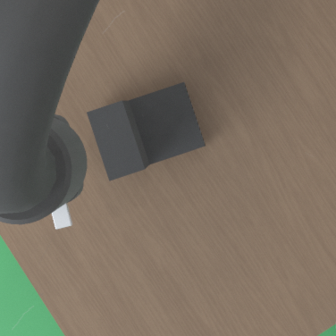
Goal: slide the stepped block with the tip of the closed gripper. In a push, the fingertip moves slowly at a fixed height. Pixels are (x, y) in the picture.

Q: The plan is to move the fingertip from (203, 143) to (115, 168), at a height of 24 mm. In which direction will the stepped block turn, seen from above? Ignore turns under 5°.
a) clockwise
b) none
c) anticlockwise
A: a
